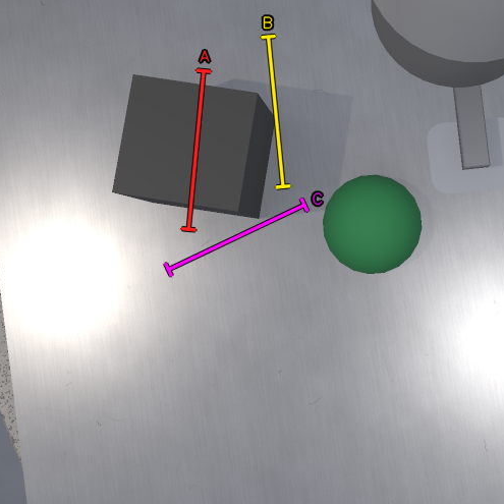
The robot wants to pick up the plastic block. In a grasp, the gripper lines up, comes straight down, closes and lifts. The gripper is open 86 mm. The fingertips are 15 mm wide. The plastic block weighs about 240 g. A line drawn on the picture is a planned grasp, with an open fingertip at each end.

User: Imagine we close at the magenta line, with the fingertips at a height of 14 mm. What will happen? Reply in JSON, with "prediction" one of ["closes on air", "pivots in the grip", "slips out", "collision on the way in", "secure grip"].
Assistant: {"prediction": "slips out"}
